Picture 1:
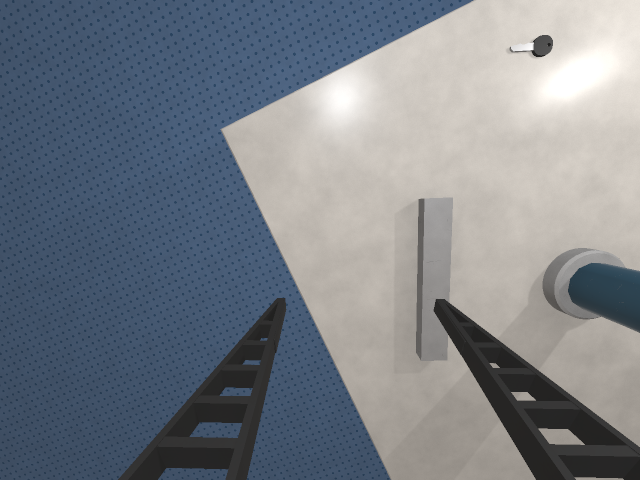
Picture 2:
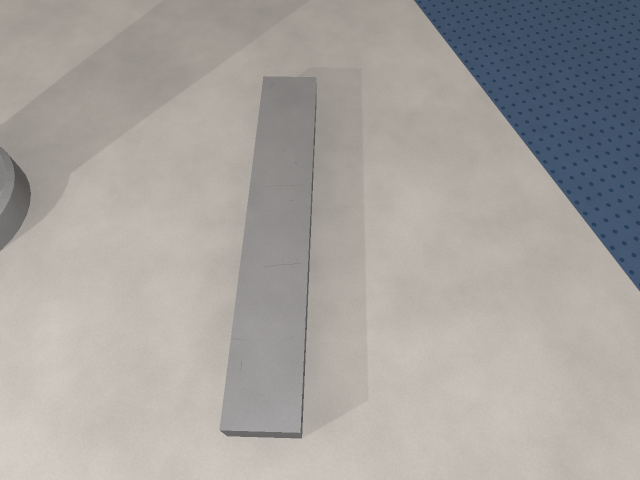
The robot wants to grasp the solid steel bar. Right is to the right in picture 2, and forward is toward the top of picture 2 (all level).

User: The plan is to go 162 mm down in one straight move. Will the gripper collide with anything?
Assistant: No
